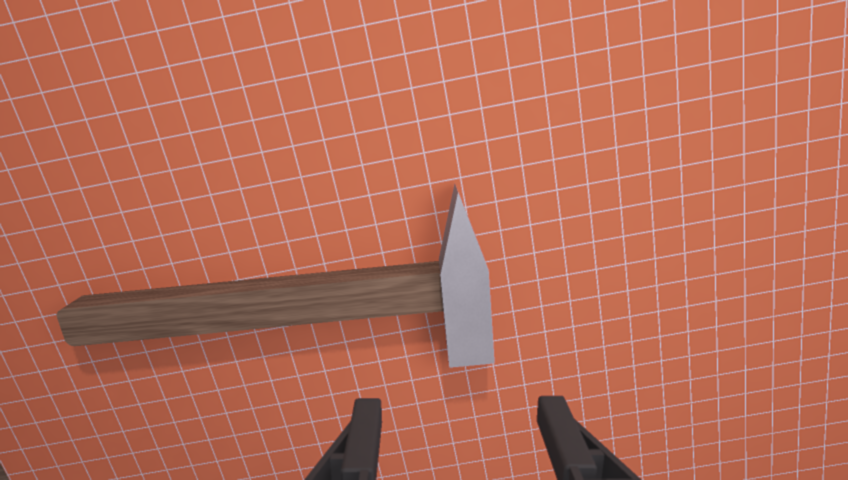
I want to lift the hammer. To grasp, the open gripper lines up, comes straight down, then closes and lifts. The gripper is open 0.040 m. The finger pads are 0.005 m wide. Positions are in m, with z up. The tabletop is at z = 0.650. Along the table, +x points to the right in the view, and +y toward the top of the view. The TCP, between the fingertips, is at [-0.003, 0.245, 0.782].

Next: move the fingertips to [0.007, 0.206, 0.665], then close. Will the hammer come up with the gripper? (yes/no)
yes

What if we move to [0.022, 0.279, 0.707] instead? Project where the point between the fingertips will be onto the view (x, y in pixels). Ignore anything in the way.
[511, 209]

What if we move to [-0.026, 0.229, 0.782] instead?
[370, 461]
